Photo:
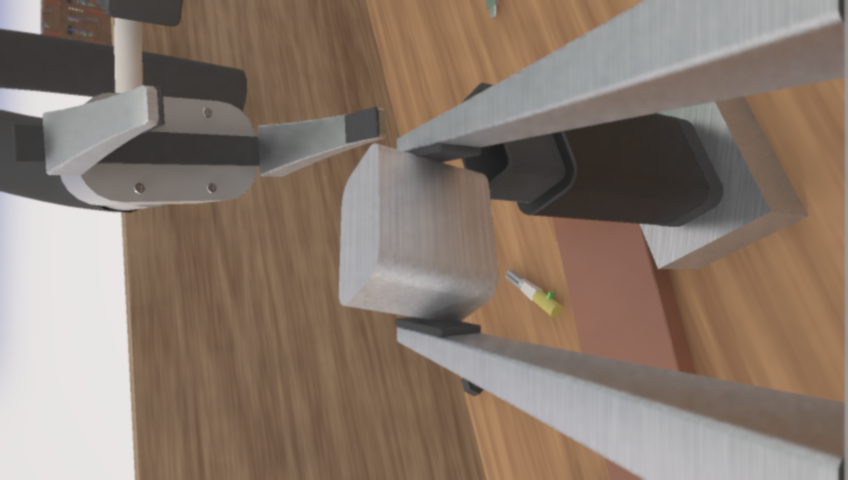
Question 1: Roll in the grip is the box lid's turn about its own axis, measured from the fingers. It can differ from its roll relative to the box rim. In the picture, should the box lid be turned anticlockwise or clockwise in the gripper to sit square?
clockwise

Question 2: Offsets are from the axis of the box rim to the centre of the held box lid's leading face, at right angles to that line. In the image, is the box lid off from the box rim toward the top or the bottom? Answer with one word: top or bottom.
bottom

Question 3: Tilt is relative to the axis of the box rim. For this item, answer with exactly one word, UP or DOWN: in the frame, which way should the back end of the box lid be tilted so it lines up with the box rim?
DOWN

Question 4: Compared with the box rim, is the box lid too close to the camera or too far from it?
Too close

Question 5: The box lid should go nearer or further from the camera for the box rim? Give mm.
Further, 15.7 mm.

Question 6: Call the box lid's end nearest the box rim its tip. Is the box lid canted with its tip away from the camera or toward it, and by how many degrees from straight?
Tip toward the camera, 12°
